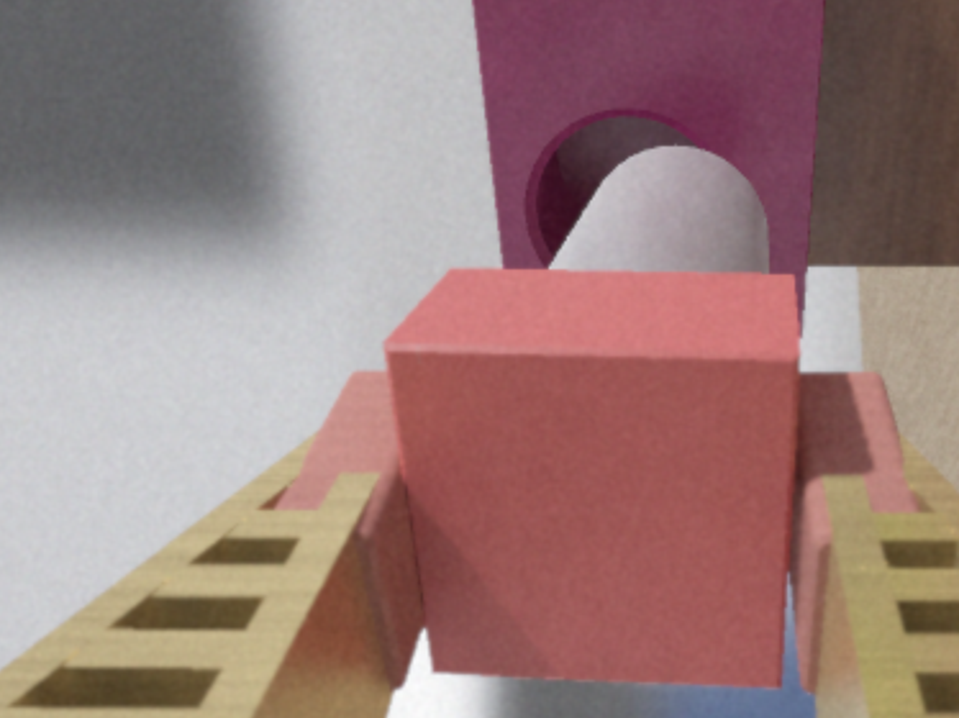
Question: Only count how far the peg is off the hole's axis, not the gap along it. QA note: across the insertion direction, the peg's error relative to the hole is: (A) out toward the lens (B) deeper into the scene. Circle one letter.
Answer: A
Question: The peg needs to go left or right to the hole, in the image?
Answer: Left
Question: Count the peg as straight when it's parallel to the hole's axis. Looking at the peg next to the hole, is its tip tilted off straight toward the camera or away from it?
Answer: Its tip is tilted off away from the camera.
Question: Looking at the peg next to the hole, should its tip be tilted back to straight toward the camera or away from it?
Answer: Its tip should be tilted back toward the camera.
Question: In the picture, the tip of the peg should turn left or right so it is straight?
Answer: left
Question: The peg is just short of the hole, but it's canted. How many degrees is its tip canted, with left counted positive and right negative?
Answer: -4°
